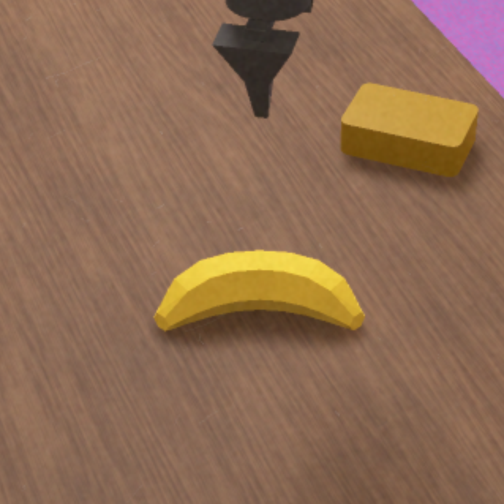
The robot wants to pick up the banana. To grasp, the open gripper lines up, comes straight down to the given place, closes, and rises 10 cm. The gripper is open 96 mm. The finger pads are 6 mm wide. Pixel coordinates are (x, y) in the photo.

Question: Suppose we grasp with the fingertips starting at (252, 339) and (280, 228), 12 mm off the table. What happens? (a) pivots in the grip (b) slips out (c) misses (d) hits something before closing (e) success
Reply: e
